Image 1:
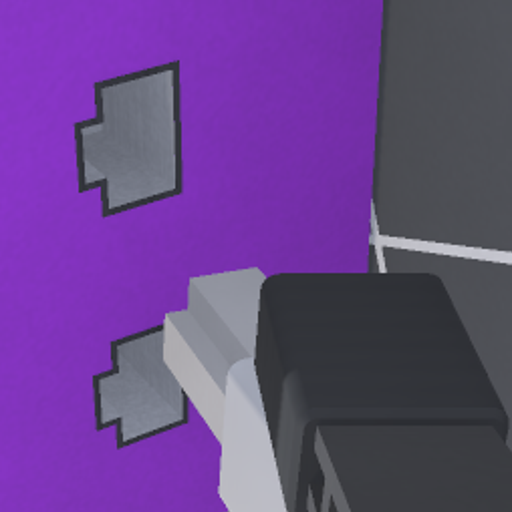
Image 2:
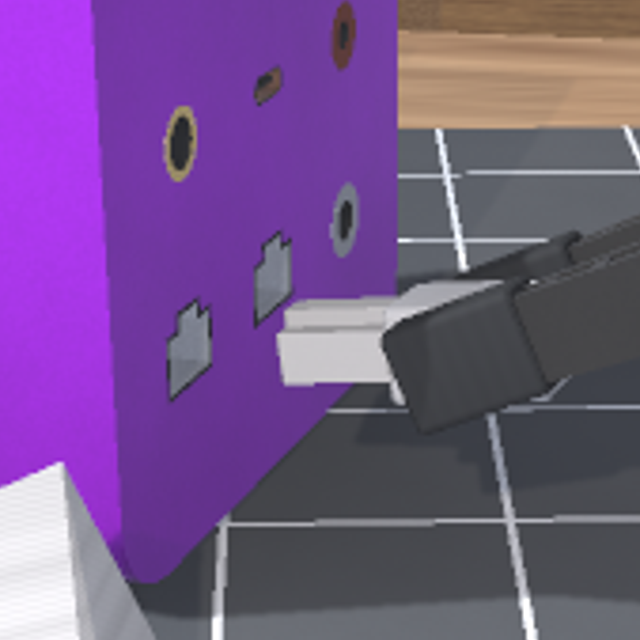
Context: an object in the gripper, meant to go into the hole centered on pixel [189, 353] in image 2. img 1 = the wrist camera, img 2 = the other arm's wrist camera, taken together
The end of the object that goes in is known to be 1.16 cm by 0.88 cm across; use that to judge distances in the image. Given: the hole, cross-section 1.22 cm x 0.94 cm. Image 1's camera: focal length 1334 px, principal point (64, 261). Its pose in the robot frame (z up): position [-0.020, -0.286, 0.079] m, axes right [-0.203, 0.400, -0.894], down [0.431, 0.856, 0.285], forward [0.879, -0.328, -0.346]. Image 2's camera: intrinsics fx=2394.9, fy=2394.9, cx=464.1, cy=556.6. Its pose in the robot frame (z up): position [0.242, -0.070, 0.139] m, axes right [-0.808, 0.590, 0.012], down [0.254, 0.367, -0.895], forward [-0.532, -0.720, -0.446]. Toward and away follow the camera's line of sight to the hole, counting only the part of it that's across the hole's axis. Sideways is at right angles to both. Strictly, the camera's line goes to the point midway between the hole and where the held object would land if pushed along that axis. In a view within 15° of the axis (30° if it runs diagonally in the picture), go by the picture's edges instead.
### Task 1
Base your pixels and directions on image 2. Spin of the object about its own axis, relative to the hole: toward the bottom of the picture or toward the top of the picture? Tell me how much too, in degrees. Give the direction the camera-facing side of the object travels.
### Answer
up, 4°
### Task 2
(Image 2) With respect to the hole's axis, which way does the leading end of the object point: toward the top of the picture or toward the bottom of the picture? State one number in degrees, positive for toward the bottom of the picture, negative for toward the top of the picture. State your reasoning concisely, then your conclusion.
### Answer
Leading end at (295, 346)
10 mm back along its center line: (367, 344)
If it were straight, that would be at (368, 356)
The difference has a component of 11.5 px toward the top of the picture
At about 7.83 px/mm, that's 11.5 / 7.83 = 1.5 mm
Its rear end leans asin(1.5 / 10) = 9° that way, so its leading end points toward the bottom of the picture
Answer: 9
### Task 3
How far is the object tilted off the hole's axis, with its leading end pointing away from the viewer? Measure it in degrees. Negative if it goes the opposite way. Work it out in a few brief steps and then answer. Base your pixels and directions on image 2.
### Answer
Leading end at (295, 346)
10 mm back along its center line: (367, 344)
If it were straight, that would be at (368, 356)
The difference has a component of 1.2 px toward the viewer
At about 2.52 px/mm, that's 1.2 / 2.52 = 0.5 mm
Its rear end leans asin(0.5 / 10) = 3° that way, so its leading end points away from the viewer
Answer: 3
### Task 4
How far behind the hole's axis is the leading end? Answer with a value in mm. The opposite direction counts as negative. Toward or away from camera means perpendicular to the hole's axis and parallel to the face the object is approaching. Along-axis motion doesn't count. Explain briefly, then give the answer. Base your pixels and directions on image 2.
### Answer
Image 2: leading end at (295, 346), hole at (189, 353)
Image 1: leading end at (218, 325), hole at (150, 383)
Let g be the gap along the axis, d the offset away from image 2's camera, and s the offset downward in image 2
s ≈ -2.6 mm
In image 2 it looks 13.4 mm out along the axis: 0.92 g + 0.39 d = 13.4
In image 1 it looks 8.2 mm across the axis (right is positive): 0.82 d + 0.57 s = 8.2
Solving: g = 9.6 mm, d = 11.8 mm
Answer: 11.8
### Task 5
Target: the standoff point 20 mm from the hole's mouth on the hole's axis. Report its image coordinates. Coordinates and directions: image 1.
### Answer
(260, 497)
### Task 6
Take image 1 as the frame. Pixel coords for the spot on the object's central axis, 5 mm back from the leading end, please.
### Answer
(241, 354)
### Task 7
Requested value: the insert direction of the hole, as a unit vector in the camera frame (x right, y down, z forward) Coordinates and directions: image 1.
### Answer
[-0.44, -0.44, 0.78]
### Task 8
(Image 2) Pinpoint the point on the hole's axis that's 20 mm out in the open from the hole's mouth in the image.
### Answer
(338, 373)
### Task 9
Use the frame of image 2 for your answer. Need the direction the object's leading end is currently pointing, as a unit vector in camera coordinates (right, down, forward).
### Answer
[-0.95, 0.00, 0.33]
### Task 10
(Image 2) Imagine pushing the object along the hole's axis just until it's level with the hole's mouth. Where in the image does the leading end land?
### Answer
(227, 337)
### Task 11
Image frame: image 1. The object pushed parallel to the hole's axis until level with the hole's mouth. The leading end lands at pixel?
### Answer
(166, 279)
